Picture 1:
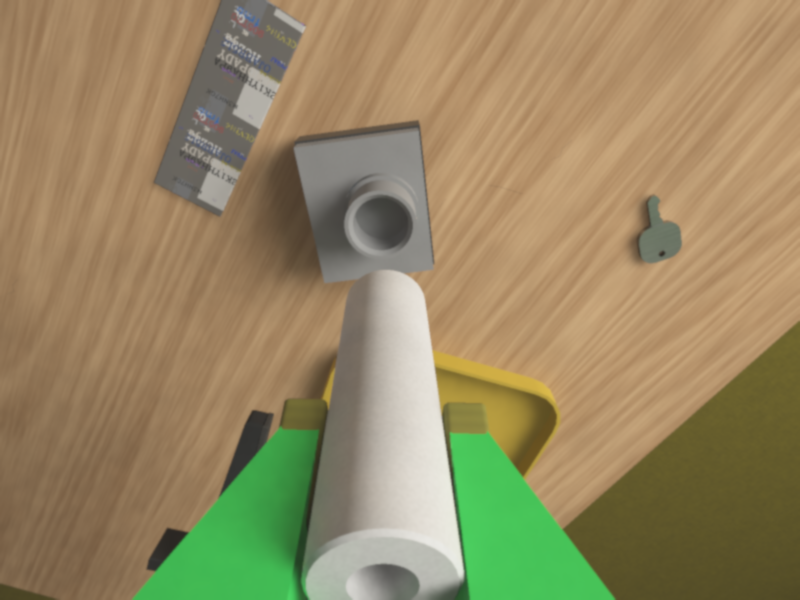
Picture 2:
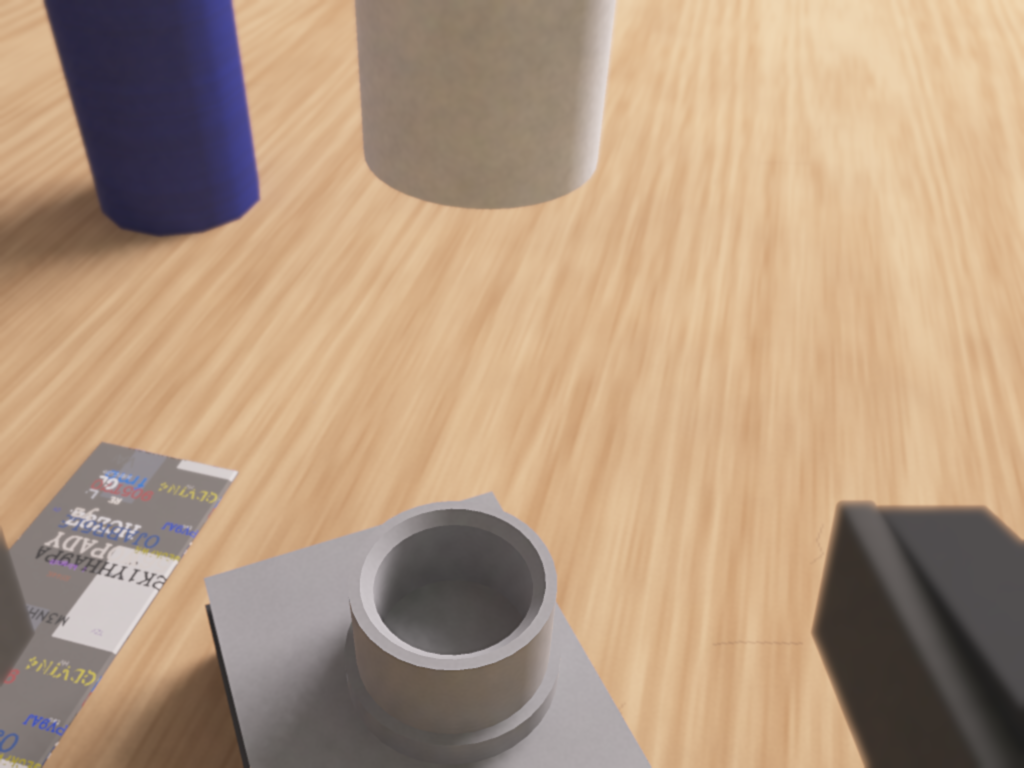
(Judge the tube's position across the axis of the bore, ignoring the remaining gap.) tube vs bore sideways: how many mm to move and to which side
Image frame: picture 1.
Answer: 3.3 mm, left

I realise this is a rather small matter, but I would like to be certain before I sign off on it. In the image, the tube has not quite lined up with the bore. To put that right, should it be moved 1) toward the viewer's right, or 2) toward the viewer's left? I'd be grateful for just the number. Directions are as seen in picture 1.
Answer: 2

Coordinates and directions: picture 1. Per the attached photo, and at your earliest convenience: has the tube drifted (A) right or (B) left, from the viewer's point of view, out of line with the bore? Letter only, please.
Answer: A
